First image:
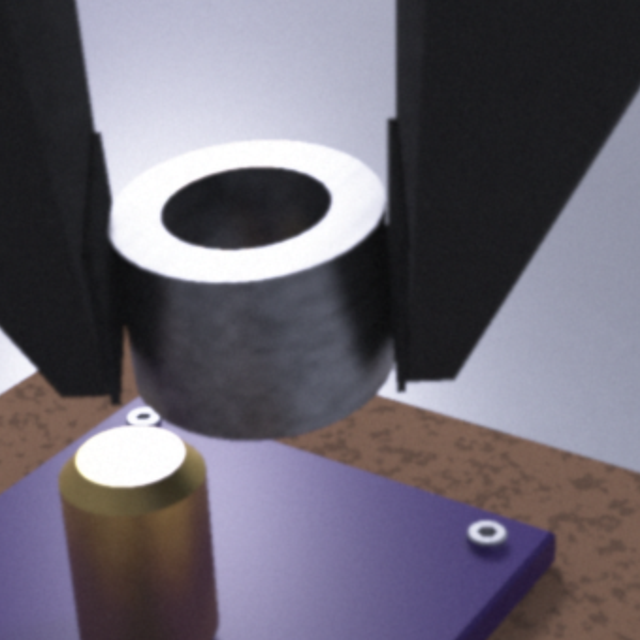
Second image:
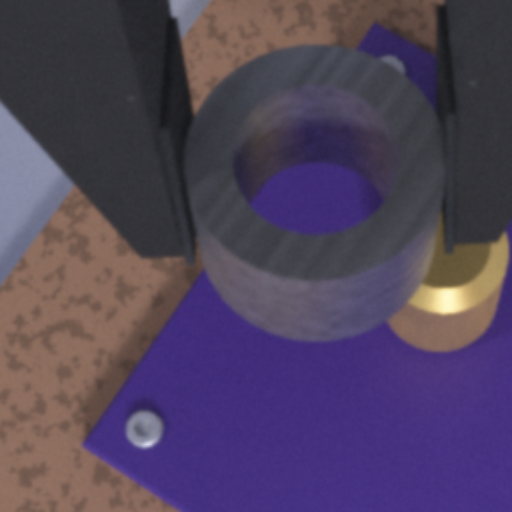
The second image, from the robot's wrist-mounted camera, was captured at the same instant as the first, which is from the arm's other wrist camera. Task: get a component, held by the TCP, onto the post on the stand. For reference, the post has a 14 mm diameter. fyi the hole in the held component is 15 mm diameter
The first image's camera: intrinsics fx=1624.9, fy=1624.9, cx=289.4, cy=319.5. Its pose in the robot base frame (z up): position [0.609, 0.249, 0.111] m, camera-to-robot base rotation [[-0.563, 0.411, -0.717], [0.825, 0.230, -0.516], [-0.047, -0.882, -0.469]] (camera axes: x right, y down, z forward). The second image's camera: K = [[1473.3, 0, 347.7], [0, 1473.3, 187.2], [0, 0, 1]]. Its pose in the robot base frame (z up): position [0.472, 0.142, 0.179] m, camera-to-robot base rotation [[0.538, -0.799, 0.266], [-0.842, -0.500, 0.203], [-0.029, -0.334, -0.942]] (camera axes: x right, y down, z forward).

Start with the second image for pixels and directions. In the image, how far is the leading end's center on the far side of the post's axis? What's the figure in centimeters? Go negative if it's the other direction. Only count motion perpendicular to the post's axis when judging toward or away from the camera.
-0.09
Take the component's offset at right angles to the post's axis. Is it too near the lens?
Yes
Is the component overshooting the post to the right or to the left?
left
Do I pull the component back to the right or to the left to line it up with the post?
right
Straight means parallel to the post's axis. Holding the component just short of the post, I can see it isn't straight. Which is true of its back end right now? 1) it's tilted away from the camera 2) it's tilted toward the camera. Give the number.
1
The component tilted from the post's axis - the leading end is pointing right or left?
left
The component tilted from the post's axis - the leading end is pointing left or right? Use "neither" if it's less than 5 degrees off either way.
neither
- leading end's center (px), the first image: (264, 363)
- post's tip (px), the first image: (130, 455)
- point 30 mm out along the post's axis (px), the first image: (97, 156)
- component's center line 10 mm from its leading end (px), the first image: (253, 270)
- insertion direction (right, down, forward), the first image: [0.05, 0.88, 0.47]
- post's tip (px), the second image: (444, 244)
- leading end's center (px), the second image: (317, 230)
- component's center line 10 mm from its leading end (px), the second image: (316, 188)
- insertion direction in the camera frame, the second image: [0.03, 0.33, 0.94]
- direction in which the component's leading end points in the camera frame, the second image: [-0.01, 0.42, 0.91]
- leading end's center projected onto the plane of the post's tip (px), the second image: (321, 255)
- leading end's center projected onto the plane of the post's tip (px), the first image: (270, 445)
